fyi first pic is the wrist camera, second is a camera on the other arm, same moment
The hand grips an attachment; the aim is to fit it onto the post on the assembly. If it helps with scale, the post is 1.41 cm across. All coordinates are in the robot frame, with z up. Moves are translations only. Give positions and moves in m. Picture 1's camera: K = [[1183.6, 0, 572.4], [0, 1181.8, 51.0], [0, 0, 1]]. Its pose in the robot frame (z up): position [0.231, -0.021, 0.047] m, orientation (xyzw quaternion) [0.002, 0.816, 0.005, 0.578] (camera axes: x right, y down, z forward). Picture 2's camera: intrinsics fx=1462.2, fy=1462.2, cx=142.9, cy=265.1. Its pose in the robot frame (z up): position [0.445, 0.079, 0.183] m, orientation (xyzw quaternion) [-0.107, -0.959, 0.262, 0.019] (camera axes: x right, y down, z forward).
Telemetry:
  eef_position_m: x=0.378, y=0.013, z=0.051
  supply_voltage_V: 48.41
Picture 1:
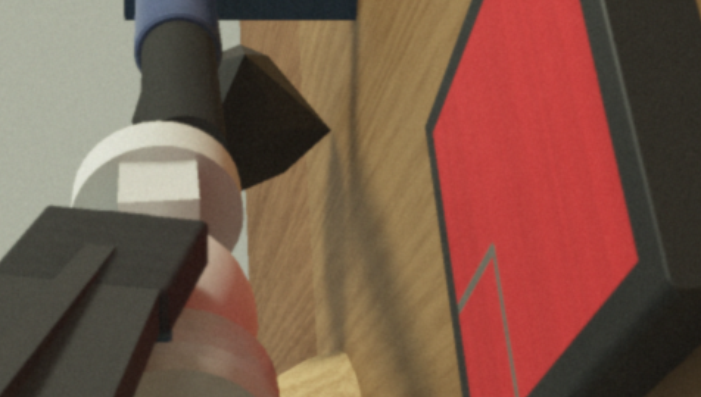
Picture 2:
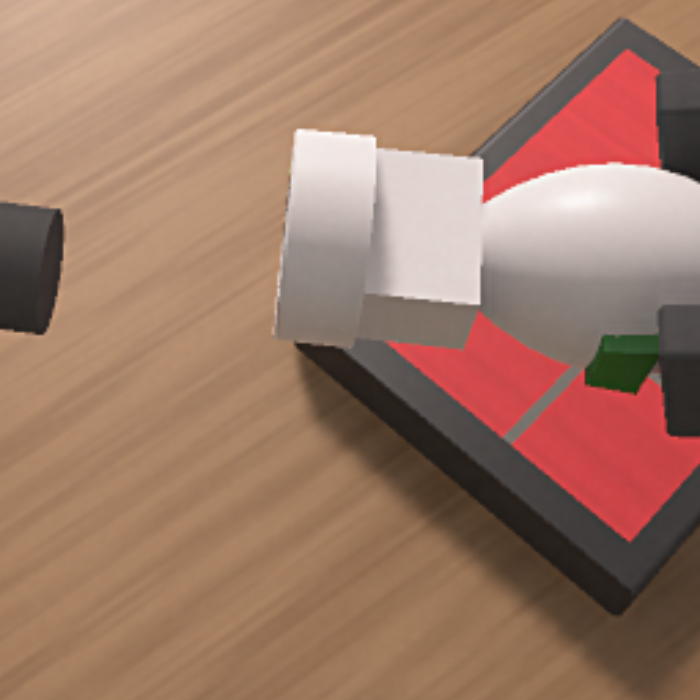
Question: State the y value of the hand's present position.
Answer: 0.013 m
